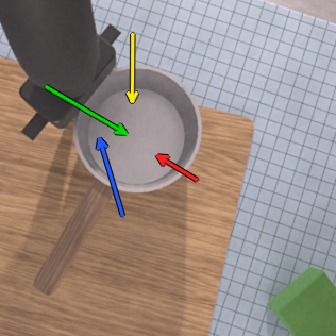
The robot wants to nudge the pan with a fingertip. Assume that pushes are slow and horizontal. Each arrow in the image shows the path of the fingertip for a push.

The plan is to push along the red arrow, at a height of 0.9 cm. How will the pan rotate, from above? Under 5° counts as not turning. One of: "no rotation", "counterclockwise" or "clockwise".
no rotation
